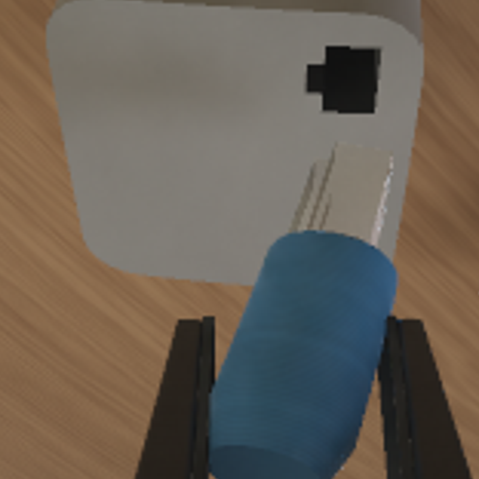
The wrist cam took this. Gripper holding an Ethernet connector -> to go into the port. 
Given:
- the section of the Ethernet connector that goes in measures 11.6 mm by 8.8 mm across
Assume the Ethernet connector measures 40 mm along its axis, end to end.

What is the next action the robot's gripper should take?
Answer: Swing the Ethernet connector's tail end 11 degrees right and 4 degrees to the far side, pivoting on its tip. Move the Ethernet connector 2 mm left and 2 mm to the near side. Then guide it straight in.
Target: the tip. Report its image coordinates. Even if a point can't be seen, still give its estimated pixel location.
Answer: (361, 179)
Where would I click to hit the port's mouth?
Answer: (350, 81)
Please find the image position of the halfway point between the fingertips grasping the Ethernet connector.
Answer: (298, 340)
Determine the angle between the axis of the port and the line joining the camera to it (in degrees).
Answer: 44
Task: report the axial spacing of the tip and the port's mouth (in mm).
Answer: 14
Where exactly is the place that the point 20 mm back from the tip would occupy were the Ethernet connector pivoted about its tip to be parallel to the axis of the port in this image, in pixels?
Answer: (356, 323)
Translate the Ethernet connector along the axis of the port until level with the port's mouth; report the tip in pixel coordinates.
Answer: (362, 94)
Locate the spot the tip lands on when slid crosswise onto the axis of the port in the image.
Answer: (347, 166)
